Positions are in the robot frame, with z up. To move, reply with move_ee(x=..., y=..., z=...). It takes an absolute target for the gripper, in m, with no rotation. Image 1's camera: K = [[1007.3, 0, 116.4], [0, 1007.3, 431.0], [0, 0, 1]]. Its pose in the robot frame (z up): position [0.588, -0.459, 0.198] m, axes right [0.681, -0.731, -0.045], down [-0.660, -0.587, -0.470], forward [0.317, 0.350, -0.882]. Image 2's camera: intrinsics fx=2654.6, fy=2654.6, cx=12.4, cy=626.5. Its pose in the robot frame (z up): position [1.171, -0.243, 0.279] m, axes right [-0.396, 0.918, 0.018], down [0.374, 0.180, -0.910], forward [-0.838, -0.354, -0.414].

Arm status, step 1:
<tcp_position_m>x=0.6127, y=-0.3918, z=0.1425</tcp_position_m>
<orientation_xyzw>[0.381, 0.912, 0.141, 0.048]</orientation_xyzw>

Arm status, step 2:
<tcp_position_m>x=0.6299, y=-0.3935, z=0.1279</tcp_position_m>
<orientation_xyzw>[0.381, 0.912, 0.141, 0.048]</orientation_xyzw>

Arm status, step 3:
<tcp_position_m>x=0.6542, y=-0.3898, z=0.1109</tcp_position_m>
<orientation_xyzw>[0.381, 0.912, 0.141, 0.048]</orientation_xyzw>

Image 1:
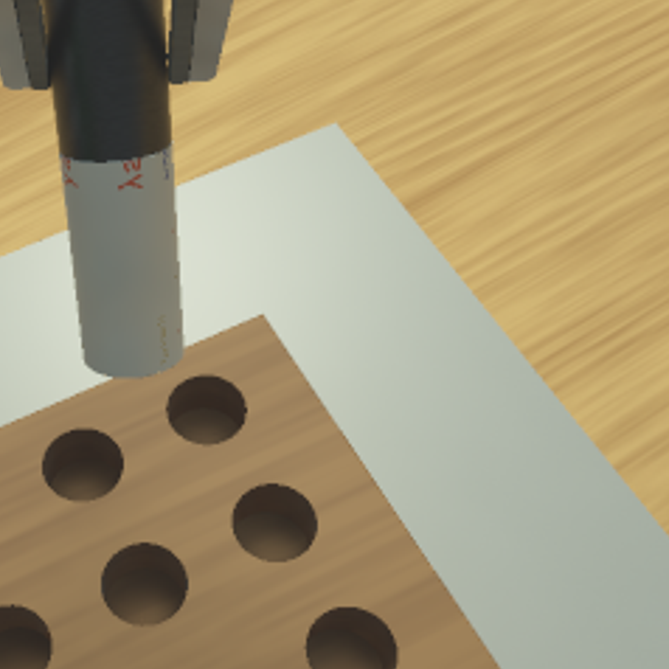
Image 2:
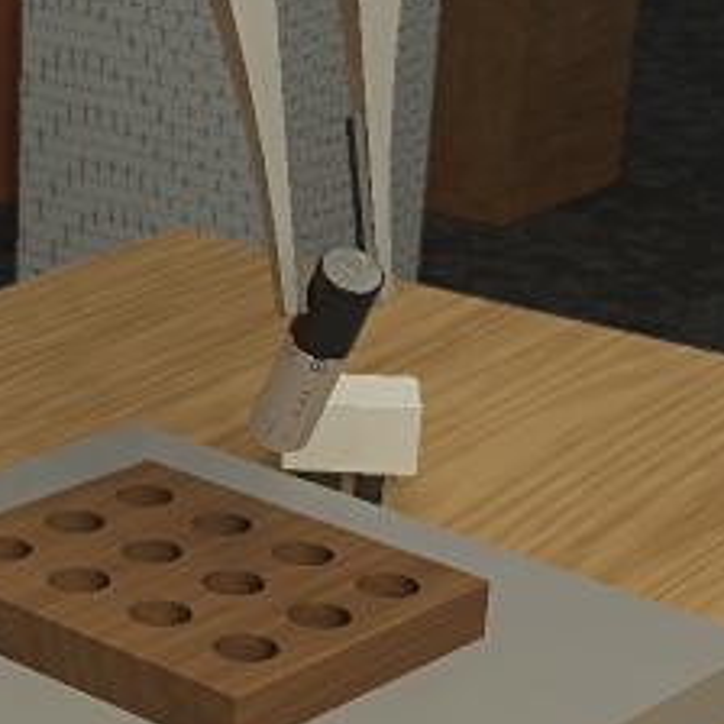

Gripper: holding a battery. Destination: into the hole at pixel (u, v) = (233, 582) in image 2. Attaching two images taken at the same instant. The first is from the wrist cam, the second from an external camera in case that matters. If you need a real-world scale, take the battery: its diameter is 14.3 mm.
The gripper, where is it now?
x=0.6542, y=-0.3898, z=0.1109

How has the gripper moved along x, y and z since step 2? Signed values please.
x=0.0243, y=0.0037, z=-0.0170
